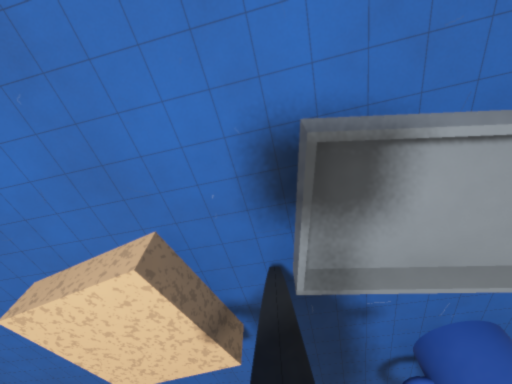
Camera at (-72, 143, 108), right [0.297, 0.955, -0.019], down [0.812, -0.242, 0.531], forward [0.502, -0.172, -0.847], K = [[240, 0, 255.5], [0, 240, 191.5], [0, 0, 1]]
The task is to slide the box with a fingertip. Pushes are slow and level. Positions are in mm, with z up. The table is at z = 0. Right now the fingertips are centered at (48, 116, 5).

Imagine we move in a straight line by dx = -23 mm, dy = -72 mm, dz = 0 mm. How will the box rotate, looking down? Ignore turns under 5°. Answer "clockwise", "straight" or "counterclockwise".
counterclockwise

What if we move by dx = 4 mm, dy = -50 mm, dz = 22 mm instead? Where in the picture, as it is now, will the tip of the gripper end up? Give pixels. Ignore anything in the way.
(197, 318)

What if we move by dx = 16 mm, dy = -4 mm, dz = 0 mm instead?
(274, 285)

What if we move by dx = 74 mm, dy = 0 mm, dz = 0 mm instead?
(298, 330)

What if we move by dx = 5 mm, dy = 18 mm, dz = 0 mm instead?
(303, 268)

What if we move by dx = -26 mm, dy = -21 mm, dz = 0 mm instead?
(230, 247)
